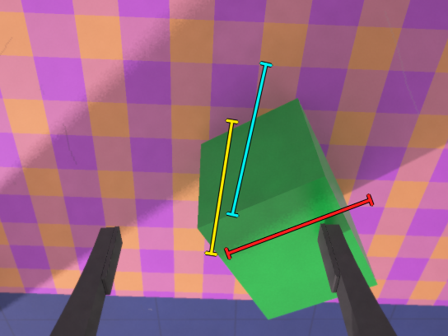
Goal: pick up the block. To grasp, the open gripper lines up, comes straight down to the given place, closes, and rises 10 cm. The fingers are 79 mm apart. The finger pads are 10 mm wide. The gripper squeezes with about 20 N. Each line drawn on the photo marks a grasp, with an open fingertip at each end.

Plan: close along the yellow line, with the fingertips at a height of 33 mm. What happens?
It slips out as the fingers close.
